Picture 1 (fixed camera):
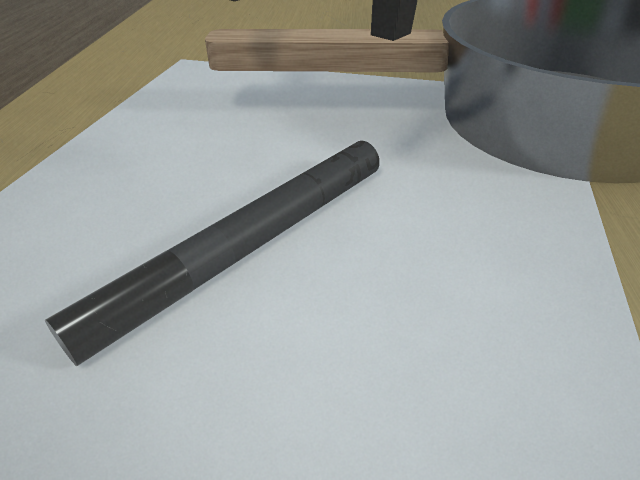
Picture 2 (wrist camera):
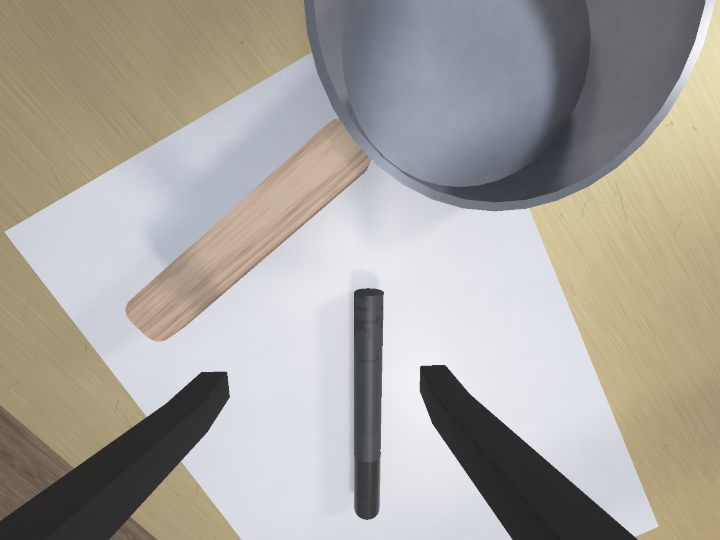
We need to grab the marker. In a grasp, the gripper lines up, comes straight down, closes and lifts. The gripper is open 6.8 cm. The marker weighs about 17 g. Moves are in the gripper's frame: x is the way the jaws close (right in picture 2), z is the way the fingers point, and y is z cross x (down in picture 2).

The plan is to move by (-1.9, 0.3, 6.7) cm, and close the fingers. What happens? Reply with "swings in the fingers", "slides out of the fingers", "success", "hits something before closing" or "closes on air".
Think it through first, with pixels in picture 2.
Open fingertips: (240, 323) and (360, 320)
Their height above the table: 0.1 cm
Way in: a finger hits the marker at (369, 339).
Answer: hits something before closing
